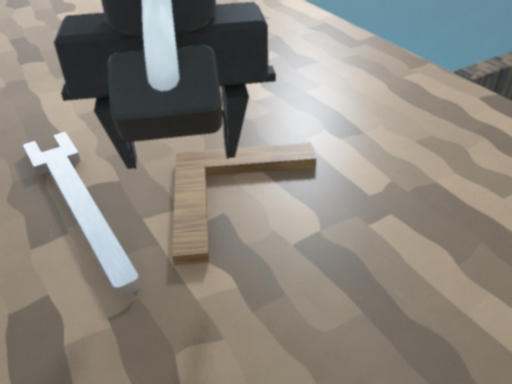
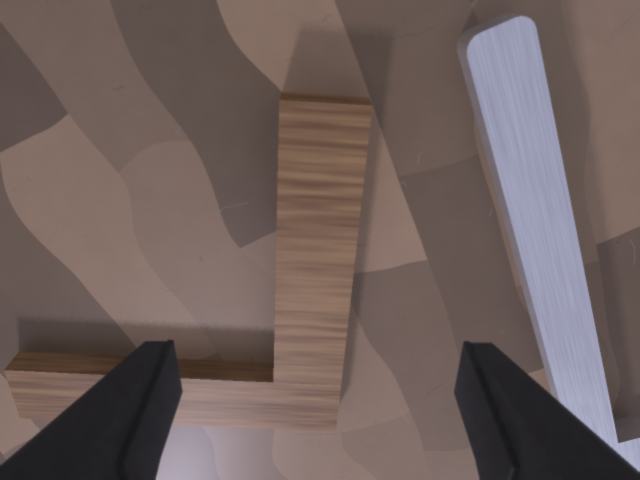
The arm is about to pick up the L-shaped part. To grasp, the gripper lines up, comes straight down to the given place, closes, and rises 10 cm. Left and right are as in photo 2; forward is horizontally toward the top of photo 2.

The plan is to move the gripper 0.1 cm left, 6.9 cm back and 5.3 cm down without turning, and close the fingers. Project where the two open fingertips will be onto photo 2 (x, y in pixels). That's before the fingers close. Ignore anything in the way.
(235, 402) and (396, 403)

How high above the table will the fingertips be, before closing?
0.7 cm

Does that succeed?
No.

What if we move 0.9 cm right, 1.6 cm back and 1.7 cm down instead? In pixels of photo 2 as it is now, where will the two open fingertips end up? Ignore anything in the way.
(235, 364) and (467, 365)

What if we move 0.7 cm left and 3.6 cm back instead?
(172, 469) and (414, 470)

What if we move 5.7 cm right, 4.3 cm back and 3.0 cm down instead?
(398, 400) and (593, 401)
